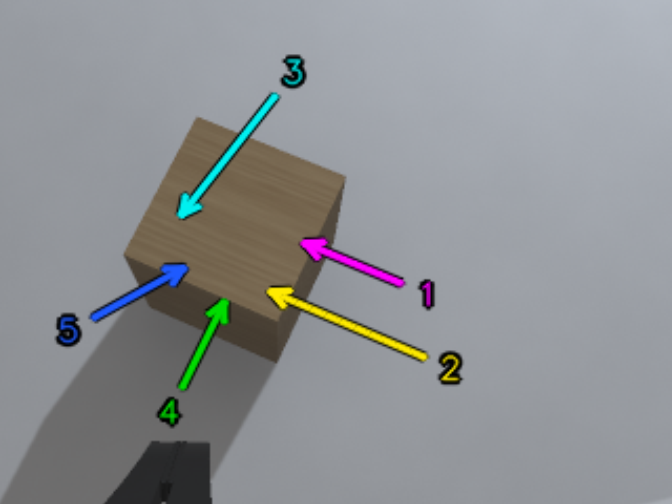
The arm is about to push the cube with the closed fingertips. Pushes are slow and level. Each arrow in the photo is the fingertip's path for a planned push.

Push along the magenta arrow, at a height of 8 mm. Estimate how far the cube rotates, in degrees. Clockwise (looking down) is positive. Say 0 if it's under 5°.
-10
